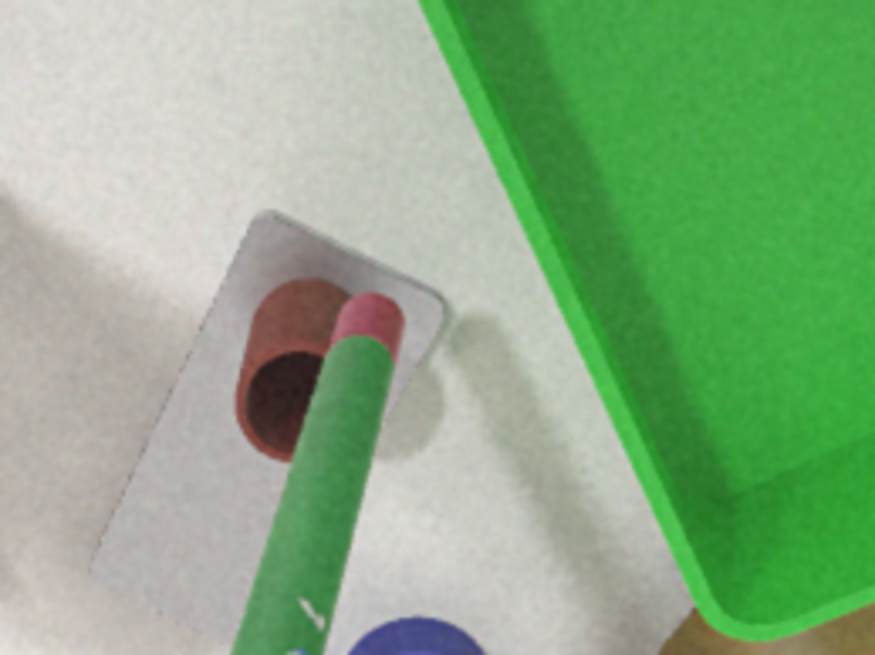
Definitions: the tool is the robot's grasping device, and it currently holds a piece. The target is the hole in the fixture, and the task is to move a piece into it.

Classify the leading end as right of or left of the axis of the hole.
Right
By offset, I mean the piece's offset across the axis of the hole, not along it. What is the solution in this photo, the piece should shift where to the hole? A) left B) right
A
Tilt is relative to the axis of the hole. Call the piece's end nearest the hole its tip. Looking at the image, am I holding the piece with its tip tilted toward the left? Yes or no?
No
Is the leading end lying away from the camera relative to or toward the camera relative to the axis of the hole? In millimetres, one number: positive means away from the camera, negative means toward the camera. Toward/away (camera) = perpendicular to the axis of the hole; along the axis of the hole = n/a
-14
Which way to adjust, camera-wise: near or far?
Far.
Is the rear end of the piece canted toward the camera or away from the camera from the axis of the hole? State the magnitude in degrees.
7° away
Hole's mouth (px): [298, 404]
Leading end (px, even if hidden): [372, 322]
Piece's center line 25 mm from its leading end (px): [347, 409]
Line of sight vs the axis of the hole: 20°
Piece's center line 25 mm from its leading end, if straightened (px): [370, 387]
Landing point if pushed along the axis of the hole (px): [372, 306]
